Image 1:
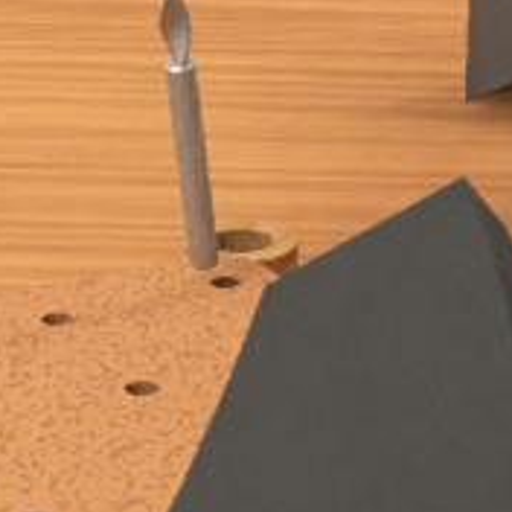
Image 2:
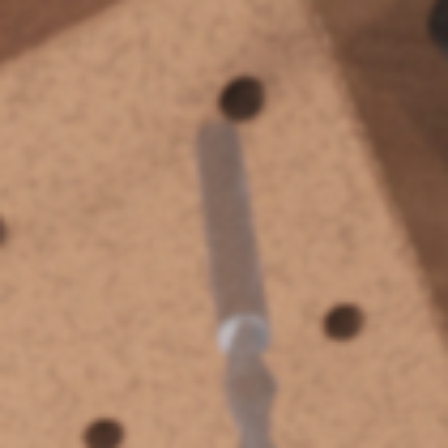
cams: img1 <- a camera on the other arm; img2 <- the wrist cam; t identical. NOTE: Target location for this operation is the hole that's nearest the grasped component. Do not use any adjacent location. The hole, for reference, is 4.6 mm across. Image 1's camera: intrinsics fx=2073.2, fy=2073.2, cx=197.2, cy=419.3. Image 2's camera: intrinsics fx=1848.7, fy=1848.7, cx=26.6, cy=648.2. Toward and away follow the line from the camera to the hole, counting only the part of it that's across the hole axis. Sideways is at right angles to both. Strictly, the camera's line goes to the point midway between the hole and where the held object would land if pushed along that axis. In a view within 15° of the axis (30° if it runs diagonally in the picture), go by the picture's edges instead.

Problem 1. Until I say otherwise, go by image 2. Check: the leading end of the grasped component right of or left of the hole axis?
Left
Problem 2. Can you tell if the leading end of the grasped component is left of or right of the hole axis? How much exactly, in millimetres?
3.5 mm left
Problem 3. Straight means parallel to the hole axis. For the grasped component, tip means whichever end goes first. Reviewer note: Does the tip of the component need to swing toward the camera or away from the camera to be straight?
The tip needs to swing 2° away from the camera.
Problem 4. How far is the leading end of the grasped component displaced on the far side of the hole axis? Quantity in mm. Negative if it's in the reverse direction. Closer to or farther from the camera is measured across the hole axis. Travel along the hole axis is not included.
0.7
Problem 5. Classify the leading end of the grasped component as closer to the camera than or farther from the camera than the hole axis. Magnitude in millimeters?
0.7 mm farther
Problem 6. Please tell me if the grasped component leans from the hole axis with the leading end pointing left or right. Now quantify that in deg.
7° right
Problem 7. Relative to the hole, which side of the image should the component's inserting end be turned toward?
Left
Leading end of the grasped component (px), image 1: (205, 264)
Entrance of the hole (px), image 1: (225, 282)
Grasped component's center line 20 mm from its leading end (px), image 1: (189, 137)
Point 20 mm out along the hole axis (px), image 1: (222, 152)
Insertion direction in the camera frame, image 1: [0.02, 0.90, 0.43]
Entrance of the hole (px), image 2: (242, 99)
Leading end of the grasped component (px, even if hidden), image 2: (216, 139)
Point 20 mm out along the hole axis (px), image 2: (285, 198)
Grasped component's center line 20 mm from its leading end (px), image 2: (234, 261)
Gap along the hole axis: 3.7 mm
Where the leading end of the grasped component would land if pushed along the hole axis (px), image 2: (210, 122)
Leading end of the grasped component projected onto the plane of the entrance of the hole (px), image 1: (205, 288)
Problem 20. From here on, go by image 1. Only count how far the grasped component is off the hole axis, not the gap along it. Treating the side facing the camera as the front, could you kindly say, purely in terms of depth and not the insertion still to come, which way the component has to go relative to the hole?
Toward the back
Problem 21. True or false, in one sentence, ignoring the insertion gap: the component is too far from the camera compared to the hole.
False, it is not too far from the camera.
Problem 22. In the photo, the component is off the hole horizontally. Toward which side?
The left side
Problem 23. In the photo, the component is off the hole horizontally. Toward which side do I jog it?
The right side
